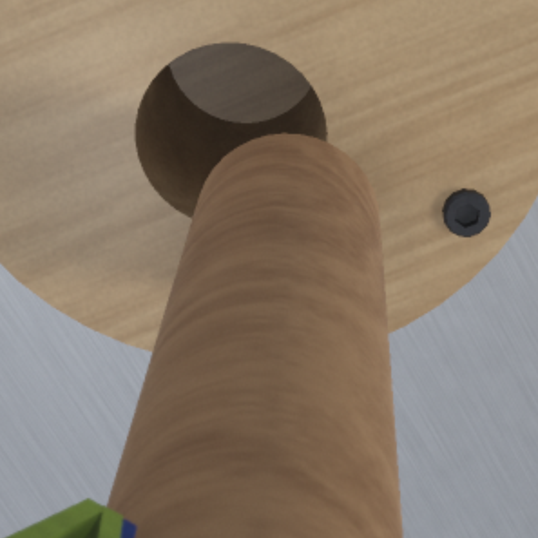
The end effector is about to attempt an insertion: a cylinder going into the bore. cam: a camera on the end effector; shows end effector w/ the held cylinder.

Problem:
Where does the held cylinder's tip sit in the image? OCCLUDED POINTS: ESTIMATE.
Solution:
(288,222)
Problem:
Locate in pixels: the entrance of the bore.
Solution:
(231,137)
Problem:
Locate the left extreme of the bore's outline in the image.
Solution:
(135,128)
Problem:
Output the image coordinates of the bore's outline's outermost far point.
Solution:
(225,227)
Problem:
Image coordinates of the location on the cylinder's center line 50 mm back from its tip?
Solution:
(271,373)
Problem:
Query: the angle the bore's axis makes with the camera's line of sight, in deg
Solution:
16 degrees
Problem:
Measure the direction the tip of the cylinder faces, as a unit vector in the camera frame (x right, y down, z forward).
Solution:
[-0.02, -0.35, 0.94]
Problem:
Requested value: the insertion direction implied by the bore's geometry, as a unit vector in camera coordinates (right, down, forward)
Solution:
[-0.05, -0.37, 0.93]
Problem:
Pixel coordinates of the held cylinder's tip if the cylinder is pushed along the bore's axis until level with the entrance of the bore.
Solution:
(288,207)
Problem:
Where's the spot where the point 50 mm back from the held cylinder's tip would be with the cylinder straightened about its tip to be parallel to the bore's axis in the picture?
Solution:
(285,382)
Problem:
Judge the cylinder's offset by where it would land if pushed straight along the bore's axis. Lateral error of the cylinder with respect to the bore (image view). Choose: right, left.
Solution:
Right
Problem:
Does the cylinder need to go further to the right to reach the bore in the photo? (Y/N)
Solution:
N
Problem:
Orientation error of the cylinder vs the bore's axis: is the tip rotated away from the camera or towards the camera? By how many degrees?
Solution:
away, 1 degree
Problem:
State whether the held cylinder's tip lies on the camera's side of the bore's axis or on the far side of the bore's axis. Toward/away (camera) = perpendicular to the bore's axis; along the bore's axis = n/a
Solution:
far side
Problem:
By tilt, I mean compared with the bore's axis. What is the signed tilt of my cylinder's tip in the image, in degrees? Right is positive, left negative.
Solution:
2°
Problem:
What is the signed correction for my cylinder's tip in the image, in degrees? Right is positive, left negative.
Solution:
-2°
